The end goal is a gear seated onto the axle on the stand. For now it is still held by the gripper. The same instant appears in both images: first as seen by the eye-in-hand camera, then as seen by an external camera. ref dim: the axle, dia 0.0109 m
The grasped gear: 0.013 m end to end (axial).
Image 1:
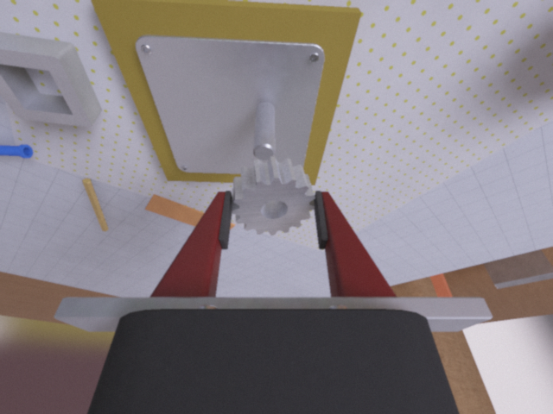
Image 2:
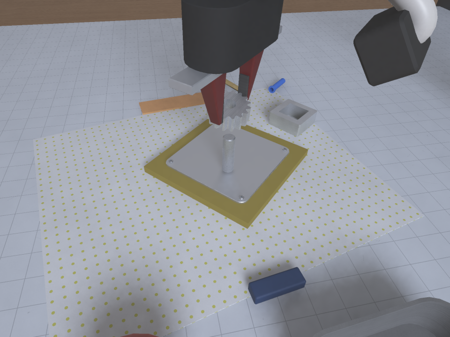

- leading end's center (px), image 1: (271, 188)
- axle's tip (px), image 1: (264, 153)
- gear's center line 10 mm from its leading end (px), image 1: (273, 204)
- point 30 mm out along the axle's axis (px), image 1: (262, 201)
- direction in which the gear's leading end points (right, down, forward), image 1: [-0.12, -0.73, 0.68]
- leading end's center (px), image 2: (227, 116)
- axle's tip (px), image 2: (229, 136)
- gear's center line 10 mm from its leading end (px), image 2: (228, 107)
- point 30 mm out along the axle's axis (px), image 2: (230, 106)
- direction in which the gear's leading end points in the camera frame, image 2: [-0.05, 0.63, 0.78]
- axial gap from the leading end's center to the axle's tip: 22.5 mm
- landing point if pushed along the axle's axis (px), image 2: (226, 138)
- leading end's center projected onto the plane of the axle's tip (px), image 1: (271, 153)
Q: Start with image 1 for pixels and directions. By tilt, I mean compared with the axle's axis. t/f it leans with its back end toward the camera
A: true
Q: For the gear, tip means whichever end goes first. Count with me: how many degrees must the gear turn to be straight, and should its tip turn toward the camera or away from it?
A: 6.7 degrees, toward the camera.
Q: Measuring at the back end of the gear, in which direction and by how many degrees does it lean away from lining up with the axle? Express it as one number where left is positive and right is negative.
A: -6.4°
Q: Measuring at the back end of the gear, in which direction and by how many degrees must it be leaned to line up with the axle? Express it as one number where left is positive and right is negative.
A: +6.4°
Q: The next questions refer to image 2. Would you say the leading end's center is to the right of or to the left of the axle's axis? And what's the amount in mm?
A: left, 1.8 mm
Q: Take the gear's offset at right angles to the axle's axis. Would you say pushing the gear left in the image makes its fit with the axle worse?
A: Yes
